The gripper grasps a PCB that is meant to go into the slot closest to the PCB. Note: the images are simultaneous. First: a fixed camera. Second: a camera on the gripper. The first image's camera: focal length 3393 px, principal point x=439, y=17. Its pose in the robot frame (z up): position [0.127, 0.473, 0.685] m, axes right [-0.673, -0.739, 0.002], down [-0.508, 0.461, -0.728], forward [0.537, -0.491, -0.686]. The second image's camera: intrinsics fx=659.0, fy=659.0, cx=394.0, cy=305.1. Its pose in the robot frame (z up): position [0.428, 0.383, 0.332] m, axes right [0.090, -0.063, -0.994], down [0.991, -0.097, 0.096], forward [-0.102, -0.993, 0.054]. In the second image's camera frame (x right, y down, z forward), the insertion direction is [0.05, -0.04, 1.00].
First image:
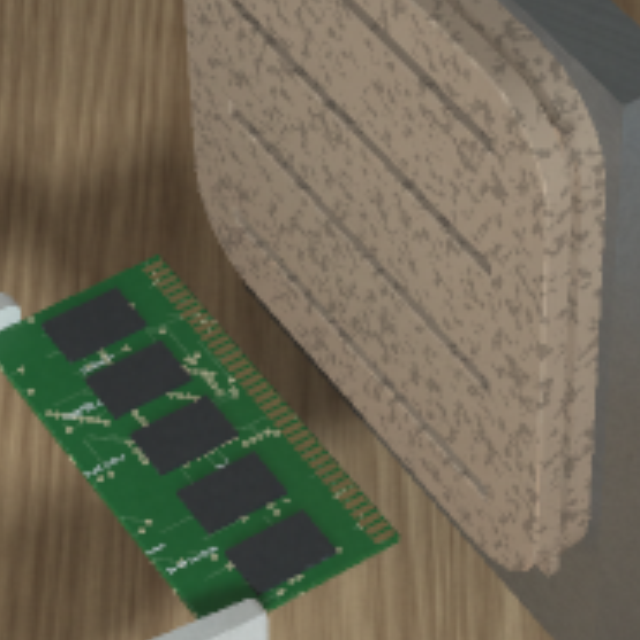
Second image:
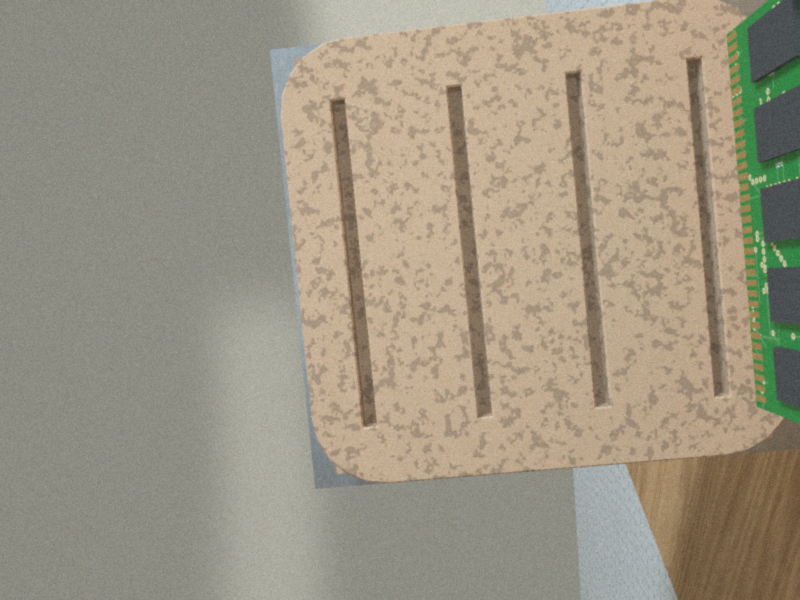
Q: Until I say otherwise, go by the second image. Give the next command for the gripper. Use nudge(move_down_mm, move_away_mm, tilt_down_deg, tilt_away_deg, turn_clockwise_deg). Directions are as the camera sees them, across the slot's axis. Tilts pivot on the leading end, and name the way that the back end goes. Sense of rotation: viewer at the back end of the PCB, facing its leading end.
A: nudge(0.0, -0.4, 0, 0, 0)
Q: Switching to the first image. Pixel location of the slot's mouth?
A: x=355, y=349
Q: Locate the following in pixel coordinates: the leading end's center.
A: x=274, y=392
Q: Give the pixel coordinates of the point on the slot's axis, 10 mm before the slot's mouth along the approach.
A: x=303, y=376
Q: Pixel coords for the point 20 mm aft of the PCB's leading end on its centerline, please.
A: x=167, y=447
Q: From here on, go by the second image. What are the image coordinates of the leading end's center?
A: x=745, y=222
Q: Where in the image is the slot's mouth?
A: x=709, y=228
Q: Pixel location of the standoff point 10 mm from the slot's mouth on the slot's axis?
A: x=730, y=224
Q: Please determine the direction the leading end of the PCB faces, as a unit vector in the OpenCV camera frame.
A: [0.05, -0.04, 1.00]
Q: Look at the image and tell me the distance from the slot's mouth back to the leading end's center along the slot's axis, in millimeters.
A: 15.4 mm
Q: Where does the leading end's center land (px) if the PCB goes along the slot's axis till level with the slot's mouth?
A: x=710, y=228
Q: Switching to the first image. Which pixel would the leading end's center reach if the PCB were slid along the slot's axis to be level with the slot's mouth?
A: x=355, y=350
